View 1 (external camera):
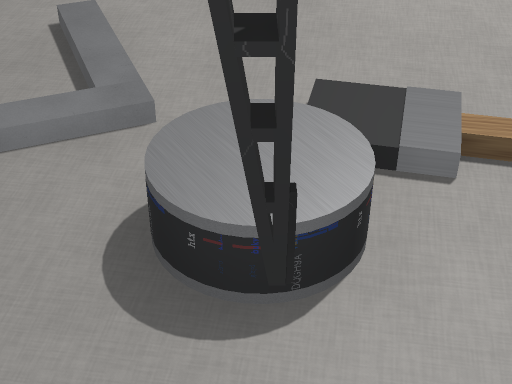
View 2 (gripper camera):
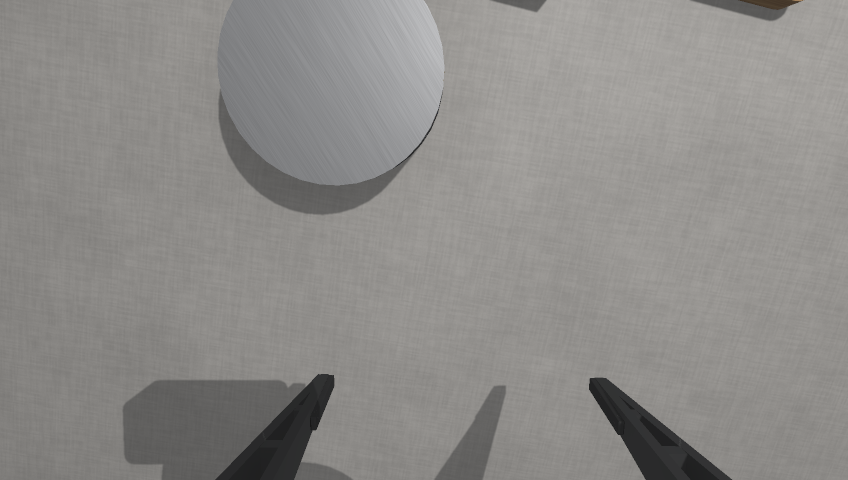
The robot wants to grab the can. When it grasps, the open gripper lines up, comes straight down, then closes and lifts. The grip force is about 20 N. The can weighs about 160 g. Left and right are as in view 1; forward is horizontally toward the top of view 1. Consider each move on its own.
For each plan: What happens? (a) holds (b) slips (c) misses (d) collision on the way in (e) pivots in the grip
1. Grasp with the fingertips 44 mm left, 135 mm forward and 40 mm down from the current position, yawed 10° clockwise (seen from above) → b
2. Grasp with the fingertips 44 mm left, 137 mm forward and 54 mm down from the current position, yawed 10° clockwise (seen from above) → b
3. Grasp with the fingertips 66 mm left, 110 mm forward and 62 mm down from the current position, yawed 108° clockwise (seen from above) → a
